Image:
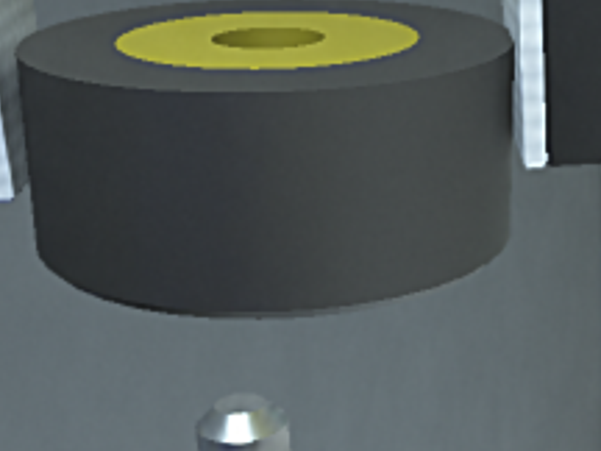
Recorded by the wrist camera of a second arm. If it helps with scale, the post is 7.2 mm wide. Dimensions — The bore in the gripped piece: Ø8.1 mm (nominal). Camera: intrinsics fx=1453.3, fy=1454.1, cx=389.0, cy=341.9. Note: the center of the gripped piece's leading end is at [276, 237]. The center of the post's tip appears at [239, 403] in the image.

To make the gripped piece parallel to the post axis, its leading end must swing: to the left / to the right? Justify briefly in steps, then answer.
Leading end at [276, 237]
10 mm back along its center line: [270, 106]
If it were straight, that would be at [265, 105]
The difference has a component of 5.1 px to the right
At about 13.84 px/mm, that's 5.1 / 13.84 = 0.4 mm
Its rear end leans asin(0.4 / 10) = 2° that way, so its leading end points to the left
Final answer: Right
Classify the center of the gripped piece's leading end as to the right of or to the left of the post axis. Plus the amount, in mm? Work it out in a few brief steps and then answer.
Leading end at [276, 237], post at [239, 403]
Gap along the axis ≈ 12.8 mm
Pushed straight on, it lands at [288, 394]
Its miss has a component of 49.3 px to the right
Scale that way ≈ 12.9 px/mm
Offset = 49.3 / 12.9 = 3.8 mm
Final answer: Right, 3.8 mm
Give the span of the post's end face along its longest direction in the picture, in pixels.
52 px
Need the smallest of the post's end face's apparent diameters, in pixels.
21 px
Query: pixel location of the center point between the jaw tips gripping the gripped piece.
[275, 160]
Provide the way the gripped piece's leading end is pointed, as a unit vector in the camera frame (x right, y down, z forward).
[0.01, 0.92, 0.38]
